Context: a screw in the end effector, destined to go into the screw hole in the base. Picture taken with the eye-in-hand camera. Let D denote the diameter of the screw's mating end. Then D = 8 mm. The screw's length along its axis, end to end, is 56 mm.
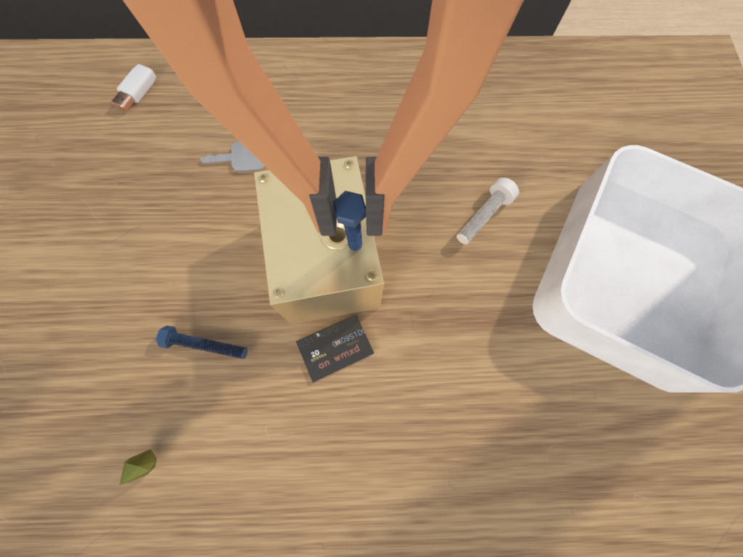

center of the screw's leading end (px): (355, 244)
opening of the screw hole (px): (337, 233)
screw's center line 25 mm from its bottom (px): (353, 230)
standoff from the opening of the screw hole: 0.5 mm
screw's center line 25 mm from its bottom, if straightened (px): (354, 224)
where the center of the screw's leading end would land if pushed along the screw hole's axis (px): (355, 244)
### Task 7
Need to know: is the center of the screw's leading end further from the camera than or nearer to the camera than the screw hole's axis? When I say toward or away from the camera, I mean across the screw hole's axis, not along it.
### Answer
nearer
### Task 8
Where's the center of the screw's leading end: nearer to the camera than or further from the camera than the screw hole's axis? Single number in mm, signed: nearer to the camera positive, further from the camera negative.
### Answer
8.1
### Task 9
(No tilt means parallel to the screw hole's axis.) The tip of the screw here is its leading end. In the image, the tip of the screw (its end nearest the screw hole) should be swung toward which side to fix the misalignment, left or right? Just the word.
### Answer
left
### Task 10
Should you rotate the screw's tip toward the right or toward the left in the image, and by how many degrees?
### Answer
Toward the left, 2°
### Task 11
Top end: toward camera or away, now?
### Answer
toward
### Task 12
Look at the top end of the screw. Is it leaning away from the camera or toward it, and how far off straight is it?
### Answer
Toward the camera, 6 degrees
